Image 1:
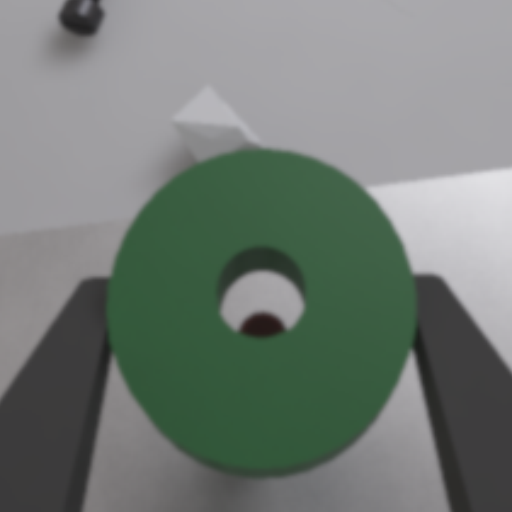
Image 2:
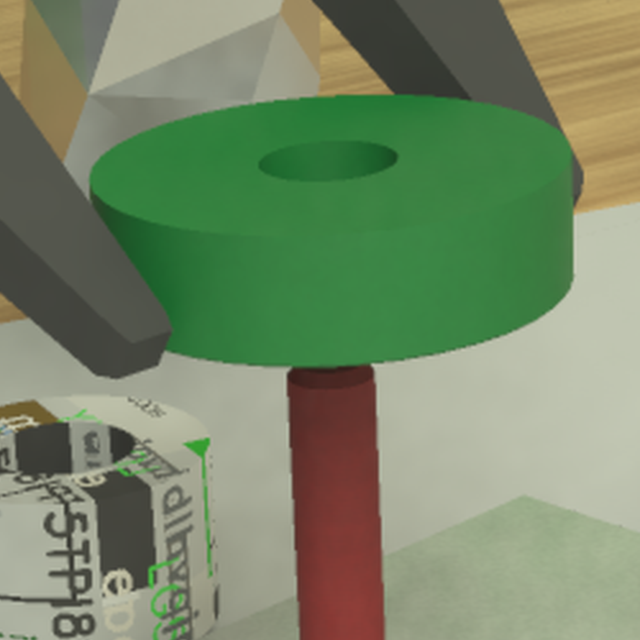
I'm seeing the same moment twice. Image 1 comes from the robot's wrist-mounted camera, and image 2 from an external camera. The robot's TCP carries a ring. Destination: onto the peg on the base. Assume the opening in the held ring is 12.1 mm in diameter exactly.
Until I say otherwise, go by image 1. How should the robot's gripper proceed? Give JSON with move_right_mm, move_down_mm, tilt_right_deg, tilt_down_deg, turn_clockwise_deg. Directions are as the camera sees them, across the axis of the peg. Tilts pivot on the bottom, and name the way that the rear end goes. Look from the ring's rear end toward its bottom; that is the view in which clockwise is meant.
{"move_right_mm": -0.2, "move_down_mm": 1.3, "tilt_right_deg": 0, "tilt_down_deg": 0, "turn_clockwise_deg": 0}
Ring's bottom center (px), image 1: (262, 313)
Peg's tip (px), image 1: (262, 336)
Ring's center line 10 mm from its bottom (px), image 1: (261, 293)
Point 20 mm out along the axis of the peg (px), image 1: (259, 298)
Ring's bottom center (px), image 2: (333, 285)
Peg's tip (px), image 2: (330, 362)
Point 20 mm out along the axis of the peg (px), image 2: (320, 146)
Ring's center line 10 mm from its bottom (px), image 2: (328, 176)
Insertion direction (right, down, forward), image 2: [0.08, 0.92, 0.38]
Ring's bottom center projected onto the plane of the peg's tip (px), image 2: (337, 366)
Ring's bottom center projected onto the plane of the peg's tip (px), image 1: (263, 327)
